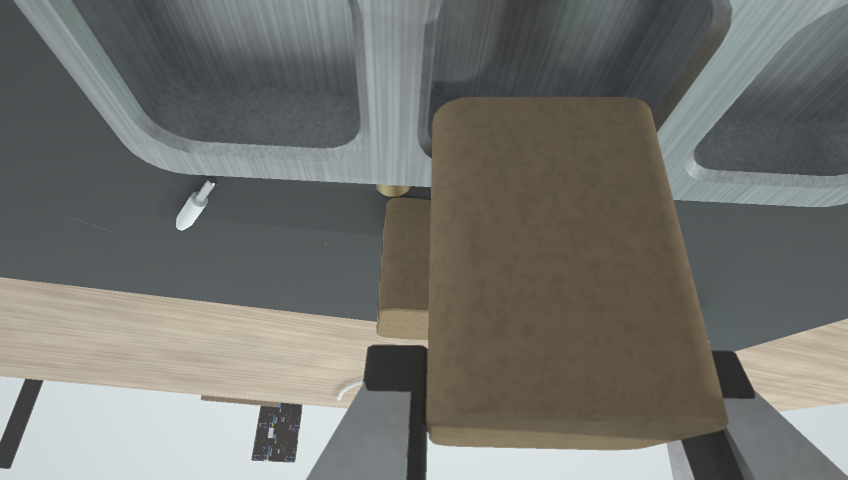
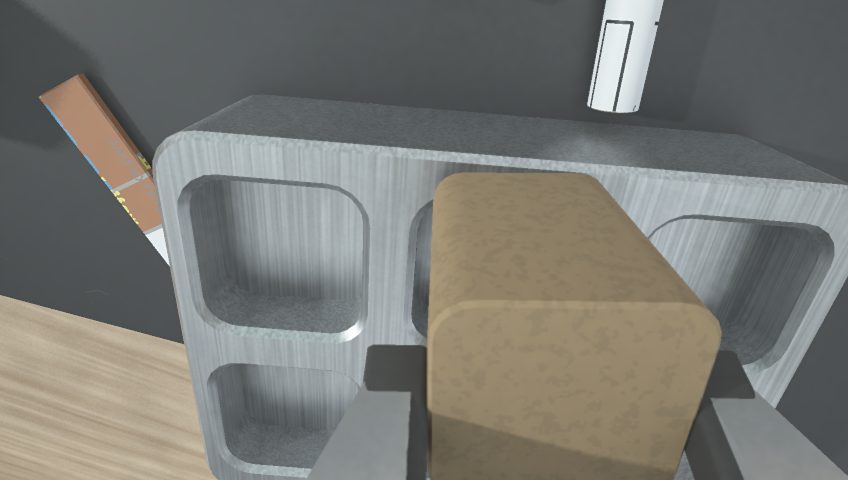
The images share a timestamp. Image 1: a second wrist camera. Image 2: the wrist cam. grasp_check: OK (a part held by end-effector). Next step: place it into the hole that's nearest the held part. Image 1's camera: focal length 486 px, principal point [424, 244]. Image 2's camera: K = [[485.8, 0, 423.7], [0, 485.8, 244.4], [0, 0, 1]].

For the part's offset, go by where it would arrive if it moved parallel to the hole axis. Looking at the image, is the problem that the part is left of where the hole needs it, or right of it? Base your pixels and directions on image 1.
It's left of it.

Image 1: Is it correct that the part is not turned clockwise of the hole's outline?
Yes

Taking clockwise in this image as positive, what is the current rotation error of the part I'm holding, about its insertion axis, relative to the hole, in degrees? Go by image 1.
-5°

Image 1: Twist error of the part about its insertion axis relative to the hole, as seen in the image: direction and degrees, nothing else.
counterclockwise 5°

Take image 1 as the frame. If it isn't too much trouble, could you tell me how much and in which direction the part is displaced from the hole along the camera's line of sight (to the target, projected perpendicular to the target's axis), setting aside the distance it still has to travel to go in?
12.0 mm away from the camera

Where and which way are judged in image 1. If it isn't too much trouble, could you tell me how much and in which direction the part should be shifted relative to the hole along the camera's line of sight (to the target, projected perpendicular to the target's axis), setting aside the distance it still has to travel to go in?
12.0 mm toward the camera
